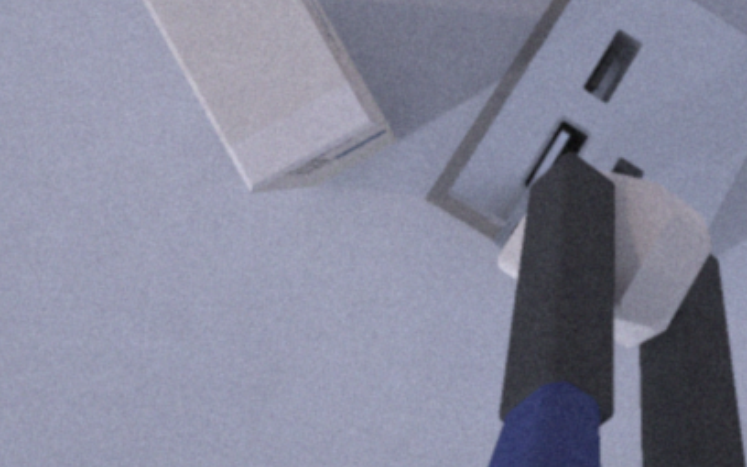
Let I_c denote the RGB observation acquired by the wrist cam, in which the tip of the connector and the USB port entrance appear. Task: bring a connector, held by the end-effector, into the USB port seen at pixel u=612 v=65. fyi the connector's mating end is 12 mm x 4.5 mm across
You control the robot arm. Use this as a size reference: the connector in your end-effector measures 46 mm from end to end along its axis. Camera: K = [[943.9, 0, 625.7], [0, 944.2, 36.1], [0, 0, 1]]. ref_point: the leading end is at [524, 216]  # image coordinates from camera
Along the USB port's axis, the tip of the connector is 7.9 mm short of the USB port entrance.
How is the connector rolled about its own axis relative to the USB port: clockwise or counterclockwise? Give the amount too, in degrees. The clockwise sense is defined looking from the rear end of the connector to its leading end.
1.6° clockwise
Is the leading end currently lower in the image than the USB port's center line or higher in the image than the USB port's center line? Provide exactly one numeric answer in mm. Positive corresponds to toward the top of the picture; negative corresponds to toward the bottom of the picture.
-25.7
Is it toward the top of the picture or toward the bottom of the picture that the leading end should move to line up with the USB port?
up
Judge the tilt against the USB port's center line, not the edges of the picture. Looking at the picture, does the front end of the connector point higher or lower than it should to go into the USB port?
higher
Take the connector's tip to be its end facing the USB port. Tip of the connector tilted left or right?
Left
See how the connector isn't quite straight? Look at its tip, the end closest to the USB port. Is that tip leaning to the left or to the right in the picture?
Left
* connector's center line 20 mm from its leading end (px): [574, 236]
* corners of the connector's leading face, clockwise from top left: [535, 175], [557, 191], [514, 258], [491, 242]
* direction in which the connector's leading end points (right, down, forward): [-0.43, 0.04, 0.90]
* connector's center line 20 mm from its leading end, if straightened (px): [545, 211]
